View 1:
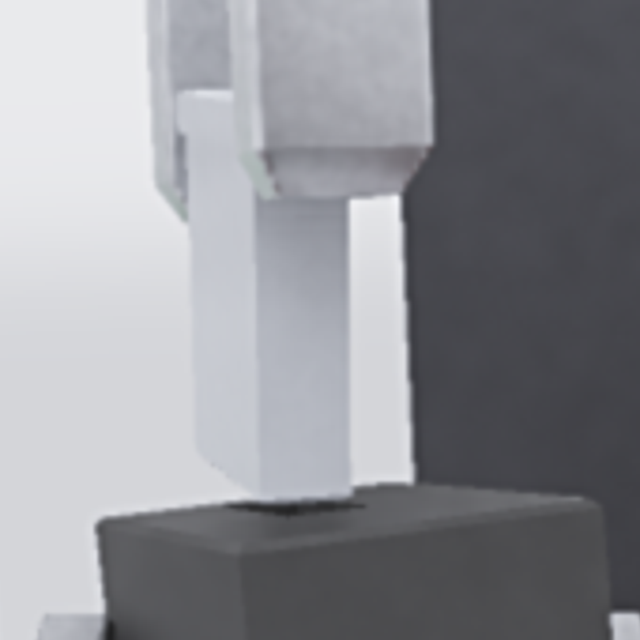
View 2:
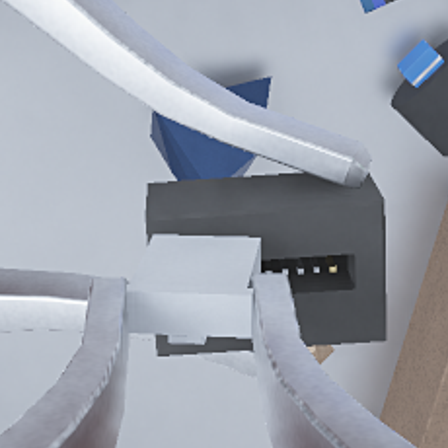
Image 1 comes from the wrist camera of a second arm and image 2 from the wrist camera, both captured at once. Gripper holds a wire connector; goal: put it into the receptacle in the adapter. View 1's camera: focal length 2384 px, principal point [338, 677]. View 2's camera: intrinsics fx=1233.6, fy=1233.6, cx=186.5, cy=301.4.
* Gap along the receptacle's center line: 2.5 mm
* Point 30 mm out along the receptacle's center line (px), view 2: [331, 374]
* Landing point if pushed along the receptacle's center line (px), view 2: [206, 246]

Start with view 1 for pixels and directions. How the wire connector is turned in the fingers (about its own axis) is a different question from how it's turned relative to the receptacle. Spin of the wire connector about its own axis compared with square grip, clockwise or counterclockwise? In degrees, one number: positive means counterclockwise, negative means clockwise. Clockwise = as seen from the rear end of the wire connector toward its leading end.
0
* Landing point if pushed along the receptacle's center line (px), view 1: [274, 526]
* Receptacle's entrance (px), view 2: [302, 275]
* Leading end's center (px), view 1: [269, 477]

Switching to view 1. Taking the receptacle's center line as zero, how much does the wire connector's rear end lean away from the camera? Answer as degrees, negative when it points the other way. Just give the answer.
-8
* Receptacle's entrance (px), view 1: [292, 506]
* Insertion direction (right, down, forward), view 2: [-0.01, -0.36, 0.93]
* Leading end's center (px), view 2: [207, 252]

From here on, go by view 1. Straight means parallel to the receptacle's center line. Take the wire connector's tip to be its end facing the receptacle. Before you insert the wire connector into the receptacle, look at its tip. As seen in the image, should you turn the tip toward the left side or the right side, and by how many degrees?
The right side, 5 degrees

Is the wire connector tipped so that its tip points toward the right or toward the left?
Its tip points toward the left.
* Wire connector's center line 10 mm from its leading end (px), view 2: [196, 284]

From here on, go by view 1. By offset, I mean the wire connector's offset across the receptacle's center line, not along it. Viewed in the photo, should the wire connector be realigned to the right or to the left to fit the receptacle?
Right

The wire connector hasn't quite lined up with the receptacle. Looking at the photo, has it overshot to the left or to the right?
It has overshot to the left.

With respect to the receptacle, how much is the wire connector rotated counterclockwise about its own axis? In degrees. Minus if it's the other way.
-3
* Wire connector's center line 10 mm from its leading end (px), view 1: [266, 275]

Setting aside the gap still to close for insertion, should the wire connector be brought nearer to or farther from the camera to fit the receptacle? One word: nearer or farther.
farther

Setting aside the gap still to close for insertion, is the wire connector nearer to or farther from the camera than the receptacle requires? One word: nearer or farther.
nearer
